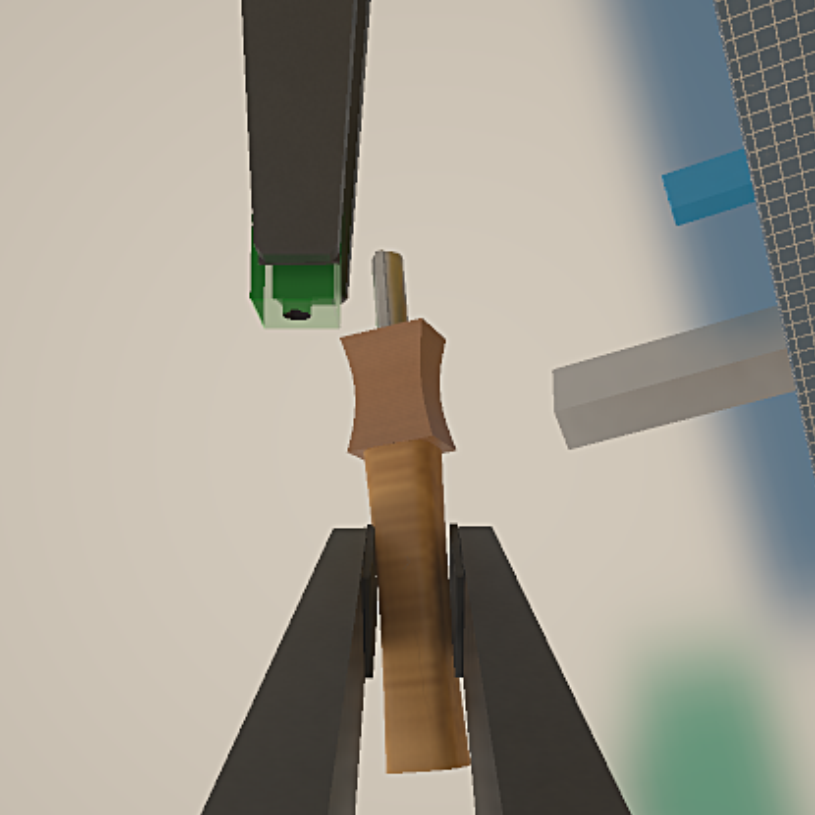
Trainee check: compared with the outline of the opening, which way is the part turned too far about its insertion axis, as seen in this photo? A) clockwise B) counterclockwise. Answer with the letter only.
B
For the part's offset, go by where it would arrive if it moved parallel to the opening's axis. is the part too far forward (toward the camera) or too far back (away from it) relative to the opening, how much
too far forward, 29.1 mm
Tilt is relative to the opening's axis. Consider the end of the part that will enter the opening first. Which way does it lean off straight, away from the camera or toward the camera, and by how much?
Away from the camera, 5°
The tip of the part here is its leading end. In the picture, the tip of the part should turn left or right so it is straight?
right
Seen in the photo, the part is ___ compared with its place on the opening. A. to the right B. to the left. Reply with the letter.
A
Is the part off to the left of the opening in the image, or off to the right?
It's off to the right.
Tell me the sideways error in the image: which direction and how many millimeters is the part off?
Right, 13.2 mm
